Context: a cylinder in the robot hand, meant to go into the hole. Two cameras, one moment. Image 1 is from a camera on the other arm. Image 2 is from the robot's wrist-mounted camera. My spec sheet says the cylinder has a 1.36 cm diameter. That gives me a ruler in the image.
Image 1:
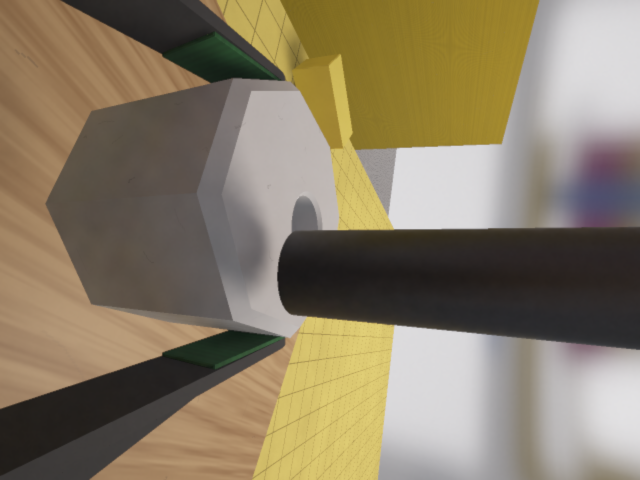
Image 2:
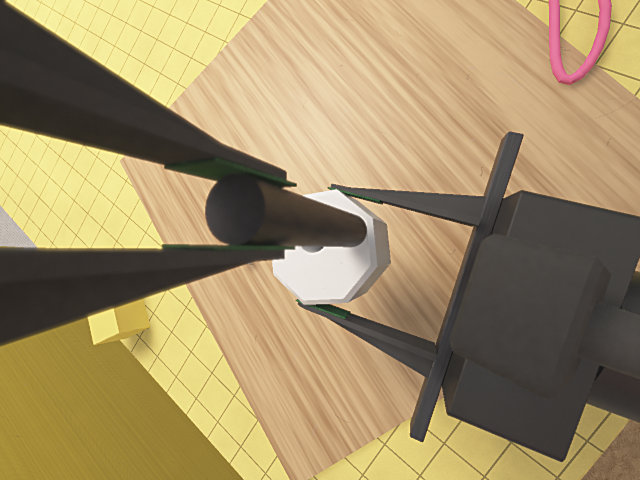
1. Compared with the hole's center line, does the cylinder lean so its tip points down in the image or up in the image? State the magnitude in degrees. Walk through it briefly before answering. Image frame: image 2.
Tip at [350, 230]
50 mm back along its center line: [297, 220]
If it were straight, that would be at [297, 221]
The difference has a component of 0.4 px up in the image
At about 3.78 px/mm, that's 0.4 / 3.78 = 0.1 mm
Its rear end leans asin(0.1 / 50) = 0° that way
So: 0°
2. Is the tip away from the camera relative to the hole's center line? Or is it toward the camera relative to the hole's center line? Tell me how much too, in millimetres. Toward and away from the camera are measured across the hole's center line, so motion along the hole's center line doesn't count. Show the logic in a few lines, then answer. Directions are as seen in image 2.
Image 2: tip at [350, 230], hole at [311, 236]
Image 1: tip at [298, 272], hole at [308, 228]
Let g be the gap along the axis, d the offset away from image 2's camera, and s the offset downward in image 2
s ≈ -4.6 mm
In image 2 it looks -15.5 mm out along the axis: 0.39 g + 0.92 d + 0.04 s = -15.5
In image 1 it looks -1.8 mm out along the axis: 0.91 g + 0.42 d - 0.05 s = -1.8
Solving: g = 6.8 mm, d = -19.5 mm
So: Toward, 19.5 mm
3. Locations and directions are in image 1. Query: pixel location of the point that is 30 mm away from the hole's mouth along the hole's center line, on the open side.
[456, 226]
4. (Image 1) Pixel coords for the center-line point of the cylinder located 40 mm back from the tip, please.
[612, 286]
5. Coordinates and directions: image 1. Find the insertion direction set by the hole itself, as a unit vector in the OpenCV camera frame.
[-0.92, 0.00, 0.39]
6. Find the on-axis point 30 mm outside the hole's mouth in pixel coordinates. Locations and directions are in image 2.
[279, 234]
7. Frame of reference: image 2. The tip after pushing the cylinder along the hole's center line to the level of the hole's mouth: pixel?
[355, 231]
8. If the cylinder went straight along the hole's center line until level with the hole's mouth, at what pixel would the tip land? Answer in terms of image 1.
[262, 270]
